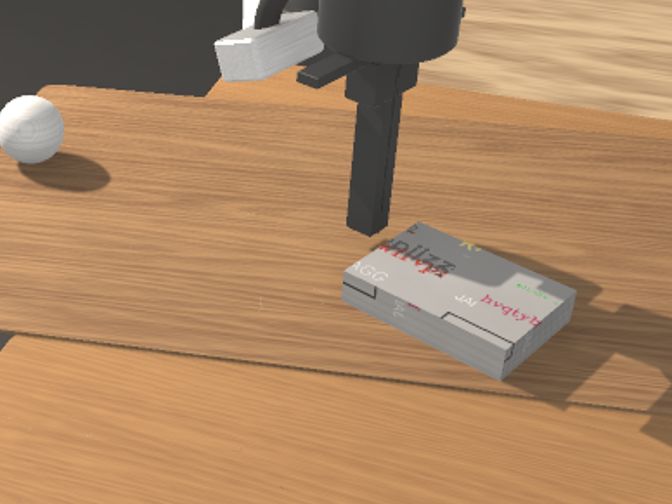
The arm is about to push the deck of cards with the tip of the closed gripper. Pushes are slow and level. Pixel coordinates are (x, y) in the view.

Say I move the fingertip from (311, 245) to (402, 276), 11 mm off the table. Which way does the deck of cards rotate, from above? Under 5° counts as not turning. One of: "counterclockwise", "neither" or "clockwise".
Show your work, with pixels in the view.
In the view, it goes mostly right.
The center of mass is at (456, 295).
The push's line passes through the center of mass.
Pushing right, through the center of mass, slides it with almost no turn.
Answer: neither
